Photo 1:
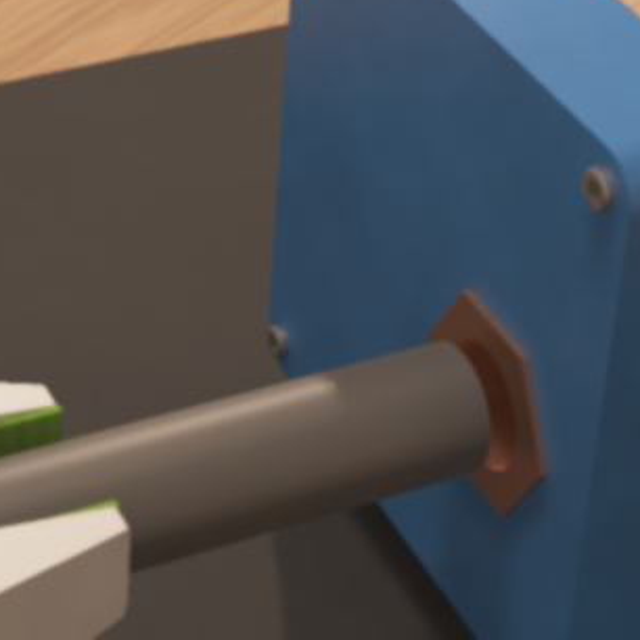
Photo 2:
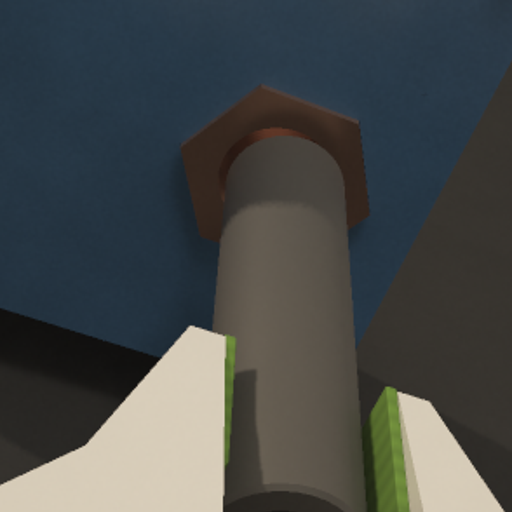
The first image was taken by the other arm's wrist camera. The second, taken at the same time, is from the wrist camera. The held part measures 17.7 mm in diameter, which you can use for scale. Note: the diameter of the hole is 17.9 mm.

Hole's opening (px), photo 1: x=481, y=403
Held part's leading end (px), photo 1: x=457, y=406
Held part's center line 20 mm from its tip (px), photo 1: x=323, y=443
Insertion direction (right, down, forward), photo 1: [0.90, -0.15, 0.41]
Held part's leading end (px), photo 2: x=284, y=190
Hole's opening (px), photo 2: x=277, y=182
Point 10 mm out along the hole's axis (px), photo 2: x=276, y=215
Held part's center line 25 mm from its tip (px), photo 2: x=283, y=283
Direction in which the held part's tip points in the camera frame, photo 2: [0.00, -0.63, 0.78]
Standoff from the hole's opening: 4.4 mm
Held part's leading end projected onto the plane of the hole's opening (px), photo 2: x=285, y=175
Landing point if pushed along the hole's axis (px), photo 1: x=485, y=398
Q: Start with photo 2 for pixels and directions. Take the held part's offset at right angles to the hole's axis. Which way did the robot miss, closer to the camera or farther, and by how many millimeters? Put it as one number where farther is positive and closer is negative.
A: -1.1 mm
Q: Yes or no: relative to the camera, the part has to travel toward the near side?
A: No
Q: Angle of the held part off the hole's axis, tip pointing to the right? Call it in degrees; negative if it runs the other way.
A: 0
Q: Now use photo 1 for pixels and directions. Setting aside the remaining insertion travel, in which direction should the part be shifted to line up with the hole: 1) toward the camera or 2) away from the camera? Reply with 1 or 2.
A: 2
